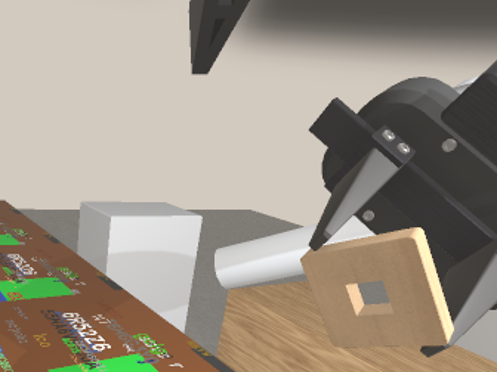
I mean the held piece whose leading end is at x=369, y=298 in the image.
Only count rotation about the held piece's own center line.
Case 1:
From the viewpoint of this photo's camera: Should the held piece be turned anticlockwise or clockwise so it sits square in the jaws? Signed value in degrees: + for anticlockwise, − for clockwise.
29
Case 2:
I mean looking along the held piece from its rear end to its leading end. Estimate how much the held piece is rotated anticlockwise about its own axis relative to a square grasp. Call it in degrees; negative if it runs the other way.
29
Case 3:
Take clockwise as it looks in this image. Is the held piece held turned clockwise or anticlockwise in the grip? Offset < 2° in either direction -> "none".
clockwise
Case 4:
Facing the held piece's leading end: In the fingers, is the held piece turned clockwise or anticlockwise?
clockwise
